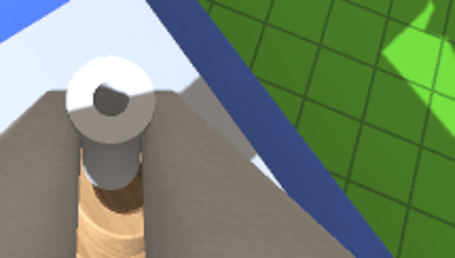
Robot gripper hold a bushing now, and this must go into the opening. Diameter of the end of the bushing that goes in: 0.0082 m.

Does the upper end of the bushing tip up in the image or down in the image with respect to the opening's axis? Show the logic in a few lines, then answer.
Bottom at (110, 159)
20 mm back along its center line: (110, 104)
If it were straight, that would be at (117, 118)
The difference has a component of 14.2 px up in the image
At about 8.17 px/mm, that's 14.2 / 8.17 = 1.7 mm
Its upper end leans asin(1.7 / 20) = 5° that way, so its bottom points down in the image
=> up
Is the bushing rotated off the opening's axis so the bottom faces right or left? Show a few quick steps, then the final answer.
Bottom at (110, 159)
20 mm back along its center line: (110, 104)
If it were straight, that would be at (117, 118)
The difference has a component of 6.6 px left
At about 8.03 px/mm, that's 6.6 / 8.03 = 0.8 mm
Its upper end leans asin(0.8 / 20) = 2° that way, so its bottom points right
=> right
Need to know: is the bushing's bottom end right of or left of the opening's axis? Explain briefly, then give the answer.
Bottom at (110, 159), opening at (125, 176)
Gap along the axis ≈ 8.5 mm
Pushed straight in, it lands at (108, 174)
Its miss has a component of 17.5 px left
Scale that way ≈ 6.7 px/mm
Offset = 17.5 / 6.7 = 2.6 mm
=> left
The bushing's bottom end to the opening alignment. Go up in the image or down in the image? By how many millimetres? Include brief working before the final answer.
Bottom at (110, 159), opening at (125, 176)
Gap along the axis ≈ 8.5 mm
Pushed straight in, it lands at (108, 174)
Its miss has a component of 1.8 px up in the image
Scale that way ≈ 7.1 px/mm
Offset = 1.8 / 7.1 = 0.3 mm
=> down, 0.3 mm
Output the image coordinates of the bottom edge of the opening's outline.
(126, 210)
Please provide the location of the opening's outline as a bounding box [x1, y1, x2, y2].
[95, 144, 156, 210]
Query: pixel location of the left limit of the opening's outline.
(95, 176)
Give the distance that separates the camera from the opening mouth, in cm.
14.8 cm
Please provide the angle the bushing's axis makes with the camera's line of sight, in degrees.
19°
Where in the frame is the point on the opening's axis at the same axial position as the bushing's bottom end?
(129, 162)
